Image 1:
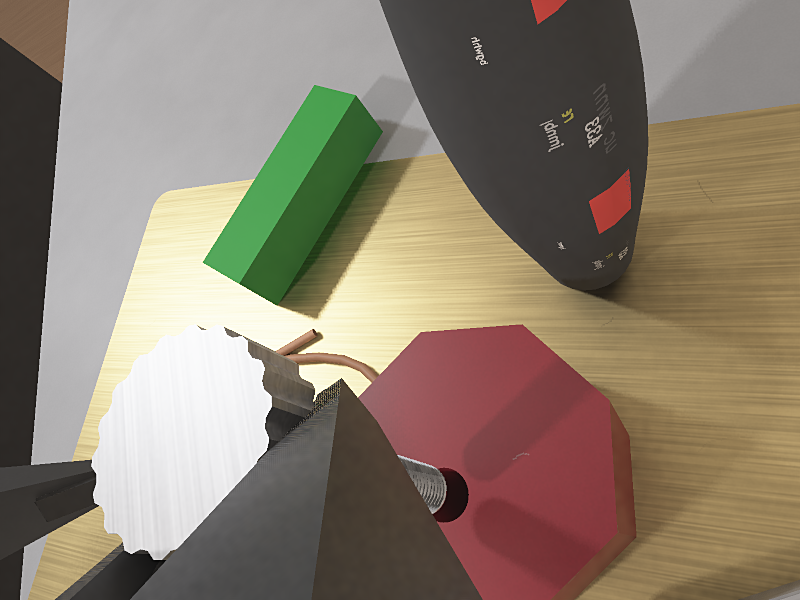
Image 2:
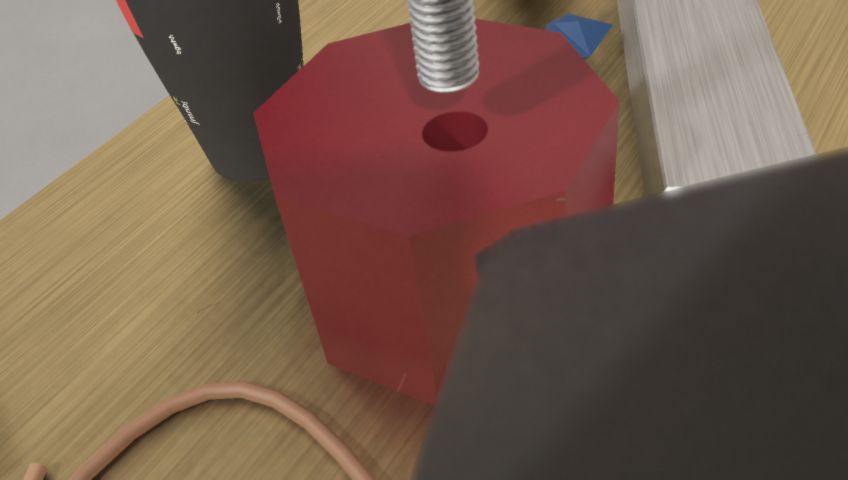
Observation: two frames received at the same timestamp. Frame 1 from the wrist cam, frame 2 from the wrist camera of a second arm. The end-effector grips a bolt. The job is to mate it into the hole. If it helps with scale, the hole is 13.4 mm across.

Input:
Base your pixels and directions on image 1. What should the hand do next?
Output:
It's lined up and straight, so slide it straight in.
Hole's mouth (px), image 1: (443, 494)
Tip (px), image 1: (424, 490)
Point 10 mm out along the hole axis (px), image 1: (429, 491)
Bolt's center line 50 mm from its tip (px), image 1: (308, 463)
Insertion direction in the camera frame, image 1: [0.42, 0.36, 0.83]
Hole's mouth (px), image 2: (454, 130)
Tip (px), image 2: (448, 76)
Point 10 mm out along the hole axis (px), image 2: (450, 89)
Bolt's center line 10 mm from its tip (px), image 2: (443, 29)
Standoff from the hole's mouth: 12.9 mm
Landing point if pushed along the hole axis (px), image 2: (454, 130)
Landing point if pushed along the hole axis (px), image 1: (443, 494)
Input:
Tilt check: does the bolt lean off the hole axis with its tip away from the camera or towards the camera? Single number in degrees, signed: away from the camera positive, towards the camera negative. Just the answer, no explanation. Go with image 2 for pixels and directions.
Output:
0
